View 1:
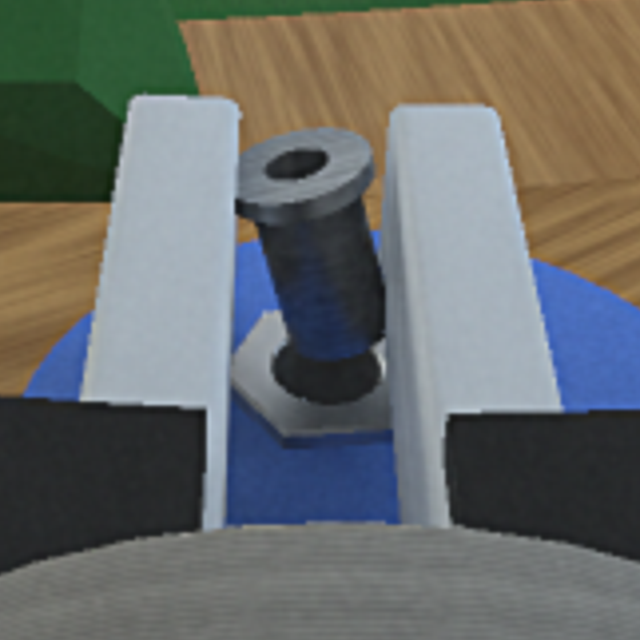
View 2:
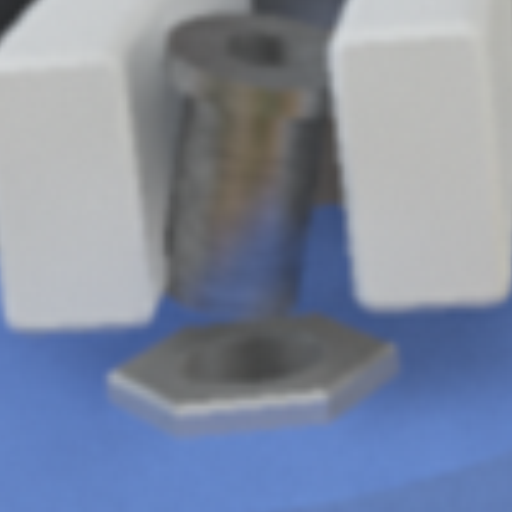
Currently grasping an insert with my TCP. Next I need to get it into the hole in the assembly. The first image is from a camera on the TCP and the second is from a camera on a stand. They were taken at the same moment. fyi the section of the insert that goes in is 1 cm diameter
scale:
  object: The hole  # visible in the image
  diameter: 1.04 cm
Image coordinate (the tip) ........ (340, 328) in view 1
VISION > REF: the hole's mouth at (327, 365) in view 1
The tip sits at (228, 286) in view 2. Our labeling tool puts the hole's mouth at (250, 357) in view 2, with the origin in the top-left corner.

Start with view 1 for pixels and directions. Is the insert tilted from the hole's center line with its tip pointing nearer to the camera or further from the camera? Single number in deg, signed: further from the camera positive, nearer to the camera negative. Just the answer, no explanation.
-6
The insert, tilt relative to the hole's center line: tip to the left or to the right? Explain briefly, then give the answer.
Tip at (340, 328)
10 mm back along its center line: (316, 240)
If it were straight, that would be at (346, 245)
The difference has a component of 30.0 px to the left
At about 11.14 px/mm, that's 30.0 / 11.14 = 2.7 mm
Its rear end leans asin(2.7 / 10) = 16° that way, so its tip points to the right
Answer: Right
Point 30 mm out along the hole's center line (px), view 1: (343, 106)
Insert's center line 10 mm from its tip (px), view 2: (248, 157)
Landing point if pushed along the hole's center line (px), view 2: (237, 357)
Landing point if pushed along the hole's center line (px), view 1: (338, 368)
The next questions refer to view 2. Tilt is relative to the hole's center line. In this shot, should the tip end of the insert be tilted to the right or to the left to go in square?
It should be tilted to the right.
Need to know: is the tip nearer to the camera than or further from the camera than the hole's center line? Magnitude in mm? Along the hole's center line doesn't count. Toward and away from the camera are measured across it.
0.5 mm further
